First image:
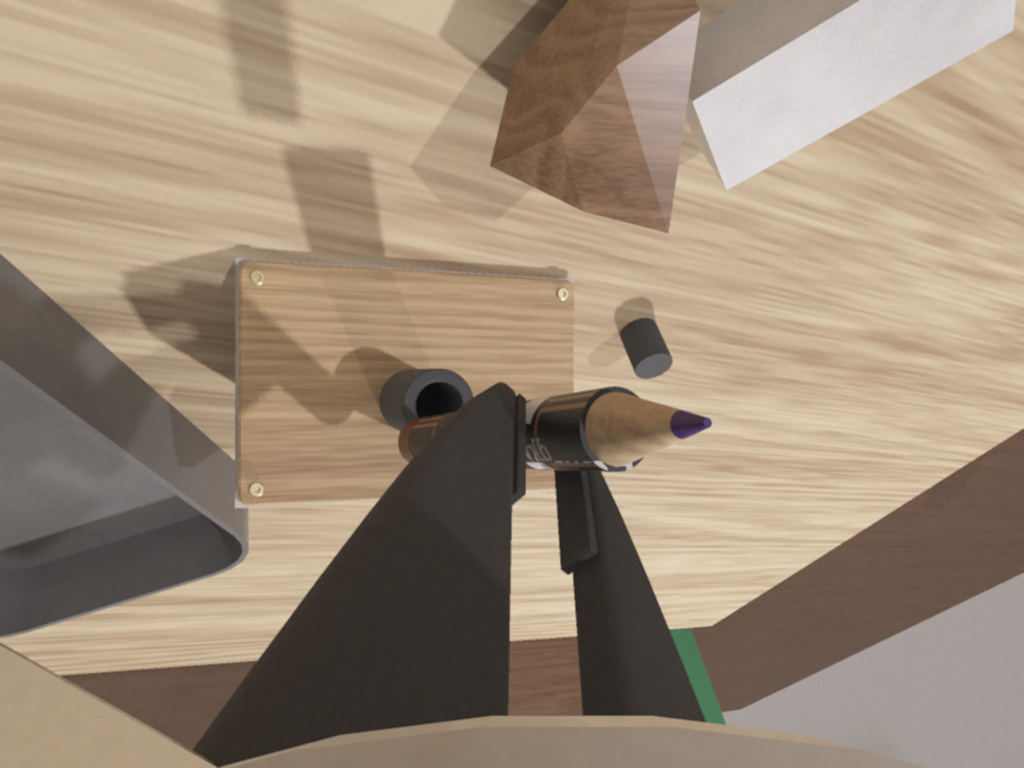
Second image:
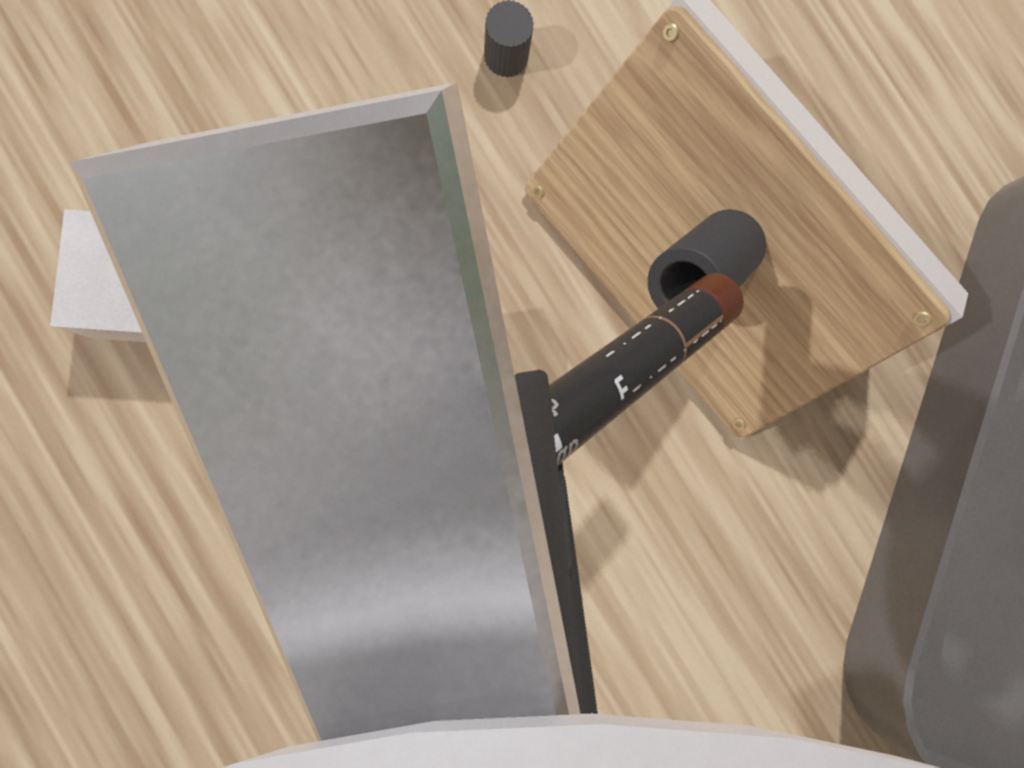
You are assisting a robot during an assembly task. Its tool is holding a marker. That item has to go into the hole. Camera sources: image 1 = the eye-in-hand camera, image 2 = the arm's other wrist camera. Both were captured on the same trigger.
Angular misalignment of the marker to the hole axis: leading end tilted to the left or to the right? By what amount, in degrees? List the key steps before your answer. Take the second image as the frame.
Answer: Leading end at (720, 297)
50 mm back along its center line: (605, 384)
If it were straight, that would be at (634, 388)
The difference has a component of 31.1 px to the left
At about 4.78 px/mm, that's 31.1 / 4.78 = 6.5 mm
Its tail end leans asin(6.5 / 50) = 7° that way, so its leading end points to the right
Answer: right, 7°
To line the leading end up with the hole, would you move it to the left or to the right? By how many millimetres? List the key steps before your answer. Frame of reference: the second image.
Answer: Leading end at (720, 297), hole at (684, 287)
Gap along the axis ≈ 7.4 mm
Pushed straight in, it lands at (730, 287)
Its miss has a component of 45.3 px to the right
Scale that way ≈ 3.82 px/mm
Offset = 45.3 / 3.82 = 11.9 mm
Answer: left, 11.9 mm
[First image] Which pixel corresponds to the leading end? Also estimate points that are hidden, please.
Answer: (419, 442)
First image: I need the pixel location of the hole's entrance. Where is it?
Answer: (439, 405)
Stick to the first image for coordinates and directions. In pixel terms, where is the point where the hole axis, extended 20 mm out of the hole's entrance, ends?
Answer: (459, 408)
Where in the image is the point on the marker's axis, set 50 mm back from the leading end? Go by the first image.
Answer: (493, 437)
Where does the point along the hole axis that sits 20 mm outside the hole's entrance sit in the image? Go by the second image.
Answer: (653, 315)
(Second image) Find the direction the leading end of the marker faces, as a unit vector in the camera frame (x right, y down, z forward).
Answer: [0.65, -0.43, 0.63]
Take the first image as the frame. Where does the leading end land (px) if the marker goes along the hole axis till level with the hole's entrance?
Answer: (413, 439)
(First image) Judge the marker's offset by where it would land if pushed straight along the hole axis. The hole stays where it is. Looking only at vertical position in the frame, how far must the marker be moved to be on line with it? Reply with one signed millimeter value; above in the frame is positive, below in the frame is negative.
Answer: +9.6 mm
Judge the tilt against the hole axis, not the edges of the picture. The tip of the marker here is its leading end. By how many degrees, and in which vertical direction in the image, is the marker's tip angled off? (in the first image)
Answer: 6° down
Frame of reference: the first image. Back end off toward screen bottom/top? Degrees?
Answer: Toward screen top, 6°
